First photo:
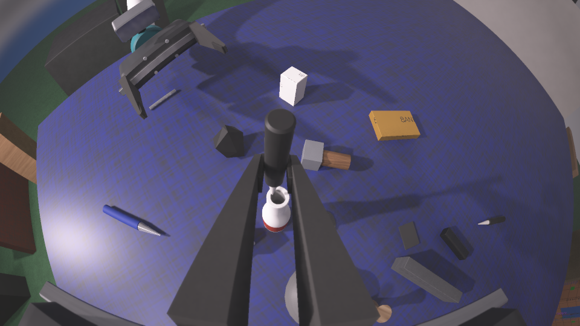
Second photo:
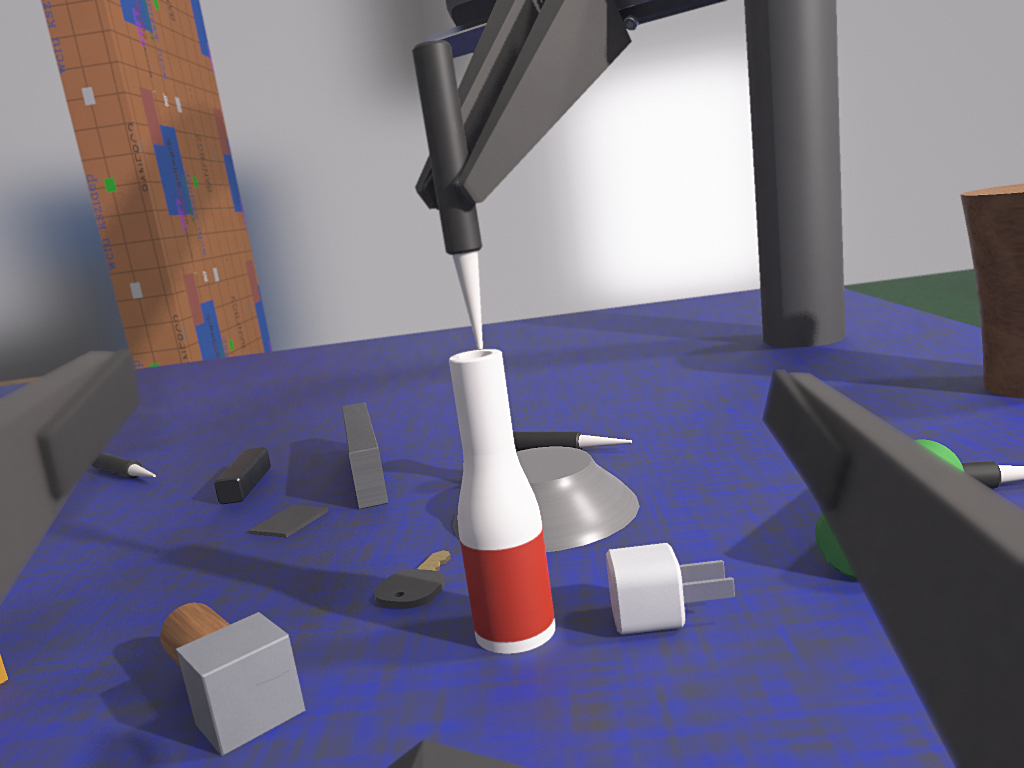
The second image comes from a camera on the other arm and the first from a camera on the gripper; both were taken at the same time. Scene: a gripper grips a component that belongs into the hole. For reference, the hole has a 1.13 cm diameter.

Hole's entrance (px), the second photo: (475, 354)
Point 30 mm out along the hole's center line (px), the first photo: (279, 182)
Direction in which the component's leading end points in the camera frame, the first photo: [-0.10, 0.42, 0.90]
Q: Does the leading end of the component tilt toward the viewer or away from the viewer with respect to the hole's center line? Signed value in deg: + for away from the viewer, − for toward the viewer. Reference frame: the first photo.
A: 0
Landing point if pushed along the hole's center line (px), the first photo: (272, 194)
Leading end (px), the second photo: (480, 348)
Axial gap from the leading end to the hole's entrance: 2 mm
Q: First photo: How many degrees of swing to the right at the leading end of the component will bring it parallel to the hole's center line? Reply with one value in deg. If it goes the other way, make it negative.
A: 1
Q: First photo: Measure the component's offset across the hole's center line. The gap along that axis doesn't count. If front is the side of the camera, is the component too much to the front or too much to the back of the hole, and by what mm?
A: Too much to the back, 1 mm.
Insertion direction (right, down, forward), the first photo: [-0.08, 0.42, 0.90]
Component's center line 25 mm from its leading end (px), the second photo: (467, 267)
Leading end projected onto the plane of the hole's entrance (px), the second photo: (481, 356)
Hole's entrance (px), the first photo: (278, 196)
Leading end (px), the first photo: (272, 193)
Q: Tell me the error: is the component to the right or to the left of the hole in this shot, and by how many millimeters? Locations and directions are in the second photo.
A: To the right, 2 millimeters
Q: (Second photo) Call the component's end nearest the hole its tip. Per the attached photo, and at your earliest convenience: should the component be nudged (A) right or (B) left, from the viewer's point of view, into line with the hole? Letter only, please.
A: B
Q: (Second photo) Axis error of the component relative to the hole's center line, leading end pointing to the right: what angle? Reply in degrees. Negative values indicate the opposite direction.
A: 1
